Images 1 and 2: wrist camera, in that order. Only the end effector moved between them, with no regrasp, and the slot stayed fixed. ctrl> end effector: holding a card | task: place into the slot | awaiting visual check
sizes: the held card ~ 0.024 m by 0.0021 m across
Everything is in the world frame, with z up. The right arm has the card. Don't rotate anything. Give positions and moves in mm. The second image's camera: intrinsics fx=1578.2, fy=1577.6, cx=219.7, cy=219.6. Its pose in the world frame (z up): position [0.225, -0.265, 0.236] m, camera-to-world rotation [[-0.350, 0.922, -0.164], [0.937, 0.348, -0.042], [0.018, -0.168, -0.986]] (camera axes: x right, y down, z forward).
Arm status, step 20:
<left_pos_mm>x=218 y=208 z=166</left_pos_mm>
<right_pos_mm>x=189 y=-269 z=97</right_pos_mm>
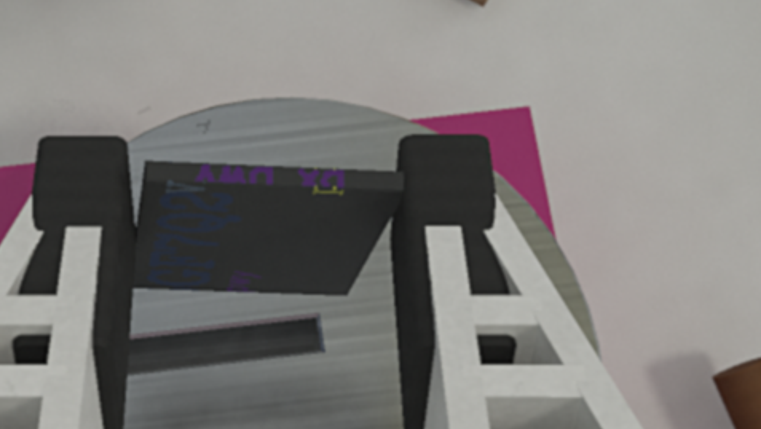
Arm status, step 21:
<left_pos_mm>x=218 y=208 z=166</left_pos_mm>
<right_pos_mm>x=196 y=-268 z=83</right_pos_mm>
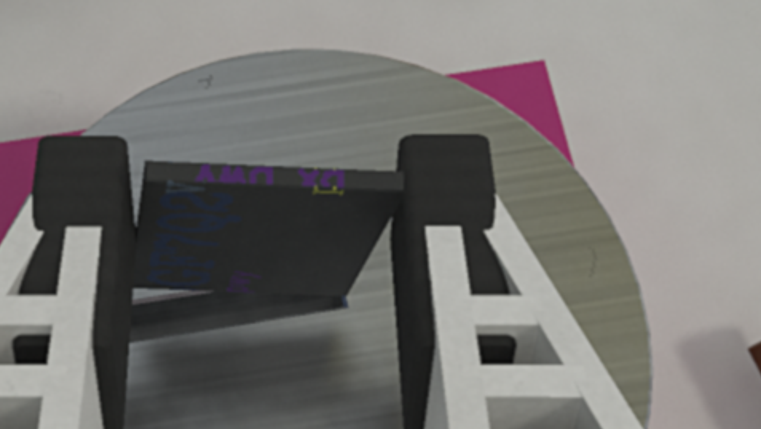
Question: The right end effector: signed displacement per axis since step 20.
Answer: x=7 y=1 z=-14
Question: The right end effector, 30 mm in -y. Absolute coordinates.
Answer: x=196 y=-298 z=83
